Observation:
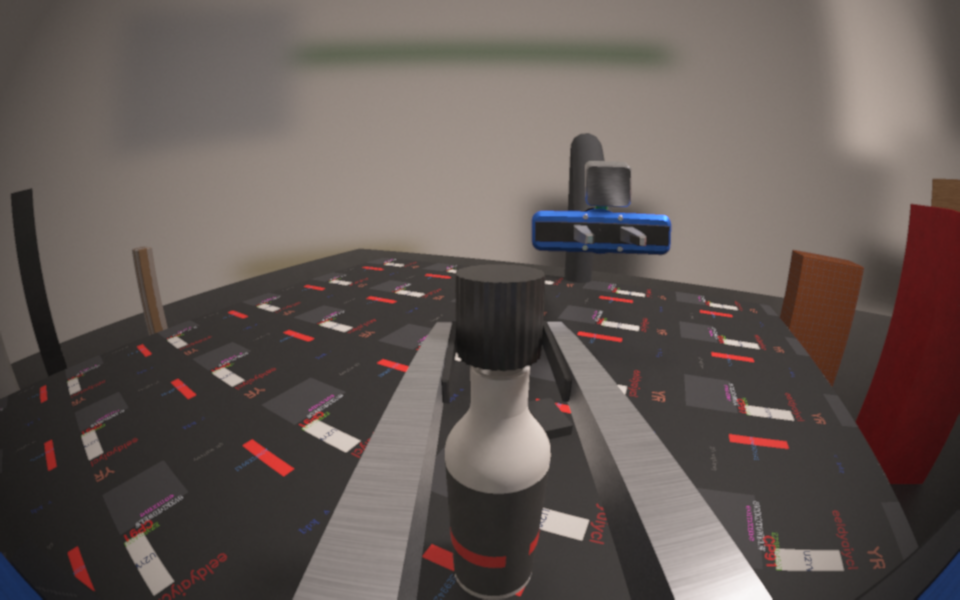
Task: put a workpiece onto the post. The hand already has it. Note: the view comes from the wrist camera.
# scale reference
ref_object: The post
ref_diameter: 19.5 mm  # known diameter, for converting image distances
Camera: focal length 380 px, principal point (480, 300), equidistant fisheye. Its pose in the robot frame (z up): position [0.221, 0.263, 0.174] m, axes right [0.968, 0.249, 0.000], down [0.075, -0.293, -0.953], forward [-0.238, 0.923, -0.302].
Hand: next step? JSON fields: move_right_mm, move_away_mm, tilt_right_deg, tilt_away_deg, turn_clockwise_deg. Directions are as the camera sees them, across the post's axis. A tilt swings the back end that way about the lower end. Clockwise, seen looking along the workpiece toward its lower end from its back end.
{"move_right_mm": 0.5, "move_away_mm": 5.4, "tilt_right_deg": 0, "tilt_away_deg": -2, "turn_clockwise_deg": 0}
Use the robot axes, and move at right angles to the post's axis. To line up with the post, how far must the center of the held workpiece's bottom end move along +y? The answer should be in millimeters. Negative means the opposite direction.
+5.3
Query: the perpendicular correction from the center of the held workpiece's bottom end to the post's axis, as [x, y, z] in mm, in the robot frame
[-0.6, 5.3, 0.0]
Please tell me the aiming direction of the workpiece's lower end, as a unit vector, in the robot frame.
[0.01, -0.03, -1.00]
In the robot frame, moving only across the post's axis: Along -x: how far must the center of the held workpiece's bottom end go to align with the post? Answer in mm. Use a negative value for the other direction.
+0.6
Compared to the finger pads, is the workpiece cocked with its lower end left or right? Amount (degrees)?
0 degrees
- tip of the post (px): (500, 364)
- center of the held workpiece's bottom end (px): (499, 352)
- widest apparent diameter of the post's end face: 59 px
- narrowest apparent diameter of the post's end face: 27 px
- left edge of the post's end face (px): (470, 364)
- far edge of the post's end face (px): (500, 352)
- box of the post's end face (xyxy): [470, 352, 529, 379]
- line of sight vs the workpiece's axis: 67 degrees
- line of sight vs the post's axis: 63 degrees
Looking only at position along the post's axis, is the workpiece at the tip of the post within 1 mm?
no
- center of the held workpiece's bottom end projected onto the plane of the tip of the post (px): (498, 372)
